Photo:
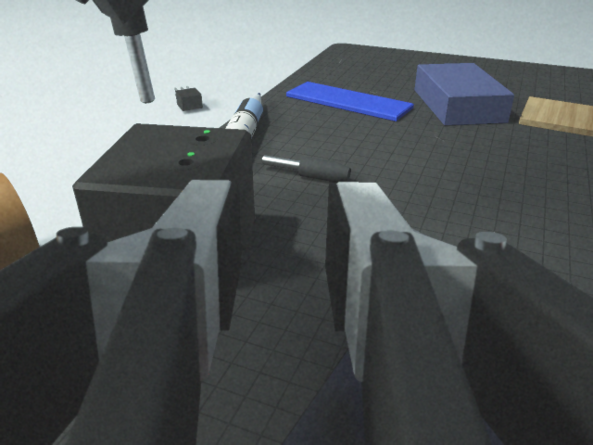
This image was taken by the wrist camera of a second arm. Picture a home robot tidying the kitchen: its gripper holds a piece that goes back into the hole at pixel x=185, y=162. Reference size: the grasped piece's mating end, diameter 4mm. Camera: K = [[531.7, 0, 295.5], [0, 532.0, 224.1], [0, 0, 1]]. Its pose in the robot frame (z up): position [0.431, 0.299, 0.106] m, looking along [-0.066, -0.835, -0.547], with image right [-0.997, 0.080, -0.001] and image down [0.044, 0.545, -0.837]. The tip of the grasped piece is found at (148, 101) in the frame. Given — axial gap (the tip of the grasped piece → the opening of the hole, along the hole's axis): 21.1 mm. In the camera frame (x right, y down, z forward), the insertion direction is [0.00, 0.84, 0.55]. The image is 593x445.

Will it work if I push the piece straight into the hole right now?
Not yet. Swing the piece's top 4 degrees right and 3 degrees to the near side, pivoting on its tip. Shift the piece 8.0 mm right and 4.4 mm to the far side. Then push it straight in.
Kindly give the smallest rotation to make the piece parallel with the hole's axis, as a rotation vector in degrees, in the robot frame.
[-2, -5, 0]
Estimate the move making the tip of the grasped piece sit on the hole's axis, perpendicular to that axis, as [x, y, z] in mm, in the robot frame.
[-7.1, -5.7, 0.0]
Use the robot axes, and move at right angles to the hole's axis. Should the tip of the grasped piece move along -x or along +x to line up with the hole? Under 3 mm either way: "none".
-x
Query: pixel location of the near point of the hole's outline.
(186, 165)
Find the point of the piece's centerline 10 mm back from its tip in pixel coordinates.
(139, 64)
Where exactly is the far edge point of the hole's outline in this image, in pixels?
(185, 159)
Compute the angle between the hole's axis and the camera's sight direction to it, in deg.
64
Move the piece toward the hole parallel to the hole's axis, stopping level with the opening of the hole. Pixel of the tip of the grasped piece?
(159, 171)
